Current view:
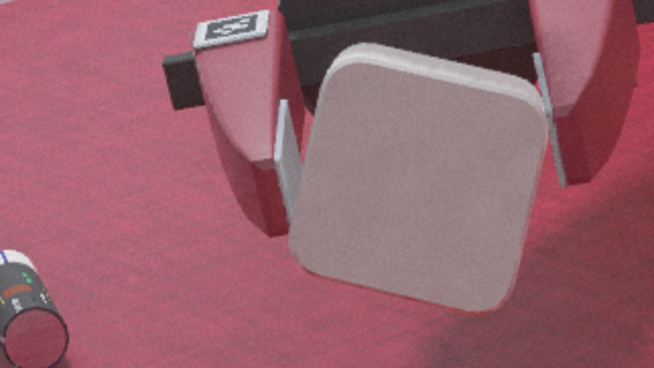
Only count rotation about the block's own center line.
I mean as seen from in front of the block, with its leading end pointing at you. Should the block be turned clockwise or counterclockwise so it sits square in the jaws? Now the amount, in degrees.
24° counterclockwise

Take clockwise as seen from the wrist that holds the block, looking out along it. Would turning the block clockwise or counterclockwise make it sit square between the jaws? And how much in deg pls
24° clockwise

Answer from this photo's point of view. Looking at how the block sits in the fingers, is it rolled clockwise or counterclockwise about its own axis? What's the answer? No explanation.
clockwise

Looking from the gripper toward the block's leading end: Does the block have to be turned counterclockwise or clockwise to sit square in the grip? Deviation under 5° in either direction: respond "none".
clockwise
